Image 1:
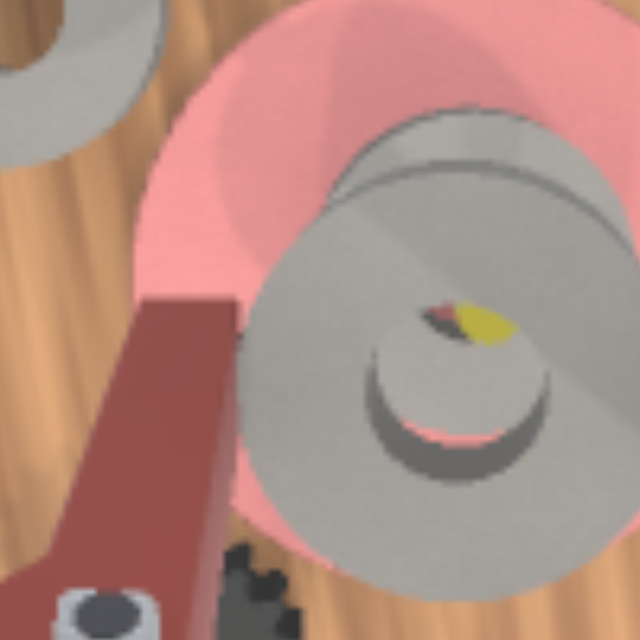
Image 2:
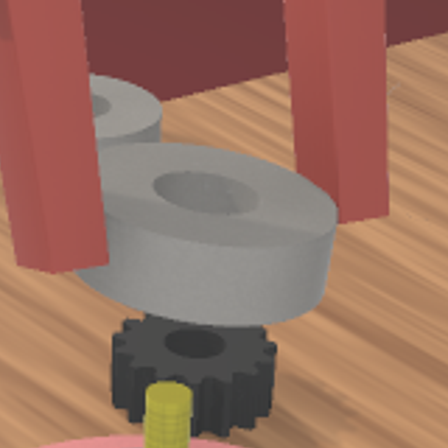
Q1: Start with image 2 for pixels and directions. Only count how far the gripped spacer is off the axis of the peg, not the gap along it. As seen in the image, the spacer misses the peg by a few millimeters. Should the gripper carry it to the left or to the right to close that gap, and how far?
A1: To the left, 3.2 mm

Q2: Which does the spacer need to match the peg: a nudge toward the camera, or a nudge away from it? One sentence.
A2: It needs a nudge toward the camera.

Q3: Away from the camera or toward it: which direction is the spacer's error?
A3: Away from the camera.

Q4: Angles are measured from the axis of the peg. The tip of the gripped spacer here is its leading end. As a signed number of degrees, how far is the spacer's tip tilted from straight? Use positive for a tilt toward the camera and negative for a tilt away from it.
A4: +2.8°

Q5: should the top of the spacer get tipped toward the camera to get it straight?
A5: yes

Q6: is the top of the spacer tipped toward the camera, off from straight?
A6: no

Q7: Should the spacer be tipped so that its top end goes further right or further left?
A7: left

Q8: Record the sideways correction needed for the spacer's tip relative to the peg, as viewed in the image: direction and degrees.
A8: Right, 4.7°
